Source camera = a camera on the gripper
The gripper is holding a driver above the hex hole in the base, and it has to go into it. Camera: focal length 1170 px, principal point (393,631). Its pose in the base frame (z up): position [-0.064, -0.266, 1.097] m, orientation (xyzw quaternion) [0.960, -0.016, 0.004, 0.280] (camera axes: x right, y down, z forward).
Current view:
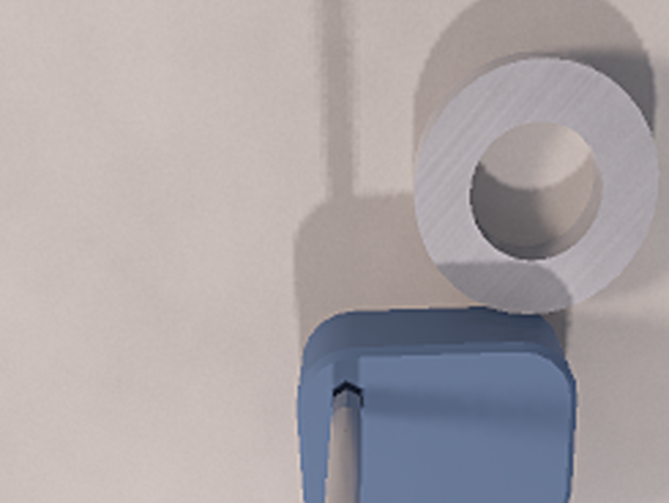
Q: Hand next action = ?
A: It's lined up and straight, so slide it straight in.

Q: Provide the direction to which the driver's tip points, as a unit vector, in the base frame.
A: [0.00, 0.00, -1.00]

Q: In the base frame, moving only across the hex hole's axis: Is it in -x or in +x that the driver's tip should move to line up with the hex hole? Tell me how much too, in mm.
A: 0.1 mm +x

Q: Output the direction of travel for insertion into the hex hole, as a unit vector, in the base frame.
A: [0.00, 0.00, -1.00]

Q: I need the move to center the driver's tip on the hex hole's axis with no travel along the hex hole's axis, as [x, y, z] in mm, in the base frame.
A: [0.1, 0.2, 0.0]

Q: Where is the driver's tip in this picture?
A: (347,402)

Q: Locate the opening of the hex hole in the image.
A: (348,398)

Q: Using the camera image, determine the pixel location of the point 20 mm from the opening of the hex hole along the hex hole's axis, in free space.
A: (346,436)

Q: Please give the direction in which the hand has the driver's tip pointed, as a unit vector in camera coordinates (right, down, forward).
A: [-0.02, -0.54, 0.84]

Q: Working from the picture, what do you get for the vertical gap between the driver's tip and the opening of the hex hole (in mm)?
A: 2.1

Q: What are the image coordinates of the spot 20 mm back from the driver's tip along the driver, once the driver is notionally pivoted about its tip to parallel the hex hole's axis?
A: (345,442)

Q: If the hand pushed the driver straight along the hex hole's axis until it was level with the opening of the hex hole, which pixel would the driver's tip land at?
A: (347,399)
